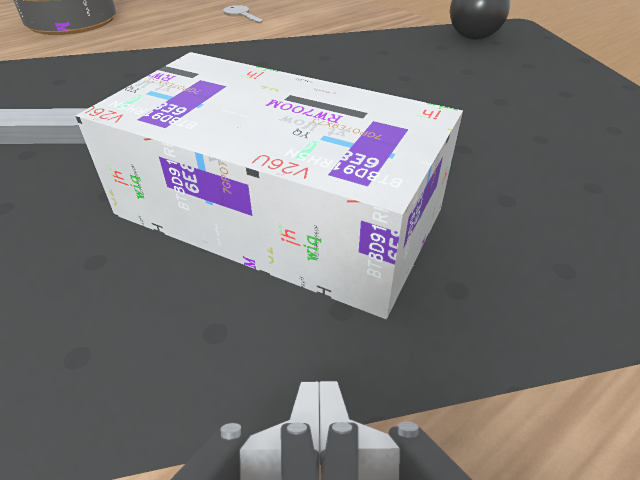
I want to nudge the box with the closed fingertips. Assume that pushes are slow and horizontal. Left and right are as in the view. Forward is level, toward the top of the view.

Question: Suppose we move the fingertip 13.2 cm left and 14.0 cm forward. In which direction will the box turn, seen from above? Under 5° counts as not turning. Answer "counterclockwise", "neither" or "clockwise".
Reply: neither

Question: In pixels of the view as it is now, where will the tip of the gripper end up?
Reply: (67, 156)
